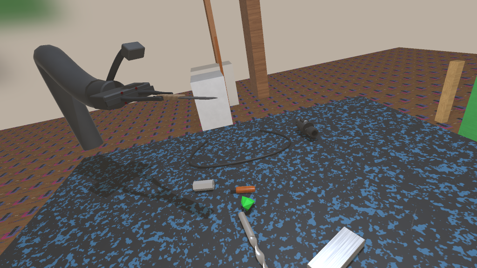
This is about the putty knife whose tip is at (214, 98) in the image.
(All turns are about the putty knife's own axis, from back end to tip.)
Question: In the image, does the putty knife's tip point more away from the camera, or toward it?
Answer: Toward

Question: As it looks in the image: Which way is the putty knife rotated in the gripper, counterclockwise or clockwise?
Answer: Clockwise

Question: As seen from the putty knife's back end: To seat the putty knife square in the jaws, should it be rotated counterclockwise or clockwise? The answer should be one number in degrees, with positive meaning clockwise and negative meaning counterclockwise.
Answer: 12
